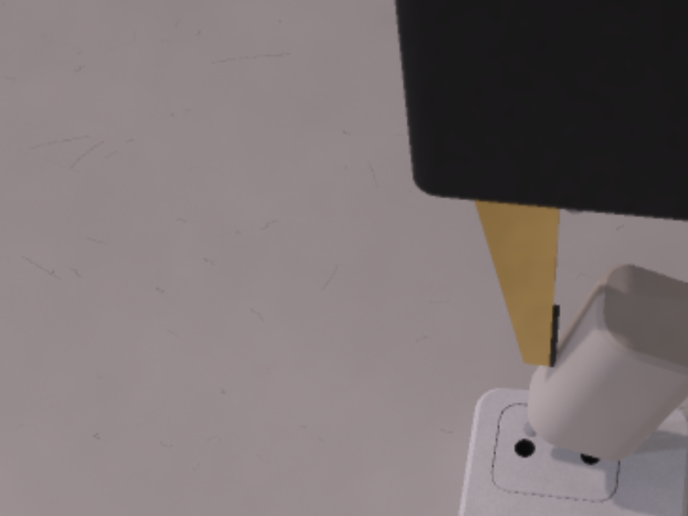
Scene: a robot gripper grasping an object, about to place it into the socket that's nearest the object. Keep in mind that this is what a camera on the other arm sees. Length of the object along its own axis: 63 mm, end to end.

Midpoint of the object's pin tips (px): (561, 439)
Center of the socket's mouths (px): (557, 451)
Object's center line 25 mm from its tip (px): (596, 397)
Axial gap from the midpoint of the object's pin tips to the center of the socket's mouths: 5.0 mm
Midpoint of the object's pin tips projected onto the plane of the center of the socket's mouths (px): (560, 448)
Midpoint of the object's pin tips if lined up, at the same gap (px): (558, 443)
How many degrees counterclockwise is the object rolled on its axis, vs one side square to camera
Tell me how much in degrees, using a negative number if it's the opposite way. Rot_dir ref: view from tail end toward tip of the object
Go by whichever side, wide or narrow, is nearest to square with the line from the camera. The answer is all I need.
+29
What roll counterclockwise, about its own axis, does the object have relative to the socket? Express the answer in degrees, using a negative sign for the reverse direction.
+1
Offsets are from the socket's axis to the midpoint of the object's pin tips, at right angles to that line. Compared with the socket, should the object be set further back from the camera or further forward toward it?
Further forward
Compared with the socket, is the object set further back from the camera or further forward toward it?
Further back
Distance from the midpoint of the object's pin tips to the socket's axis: 1.3 mm
